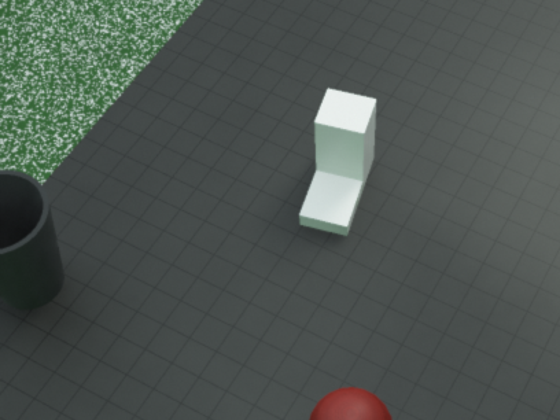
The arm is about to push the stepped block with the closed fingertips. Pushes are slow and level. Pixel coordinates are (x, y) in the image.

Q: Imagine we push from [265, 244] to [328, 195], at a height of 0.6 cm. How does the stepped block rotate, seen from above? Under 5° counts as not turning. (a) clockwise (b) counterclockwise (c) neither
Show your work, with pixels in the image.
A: In the image, it goes mostly right.
The center of mass is at [342, 152]. Projected to the push's height, it's at [342, 171].
The push's line passes below the center of mass.
Pushing right, below the center of mass, turns it counterclockwise.
Answer: b
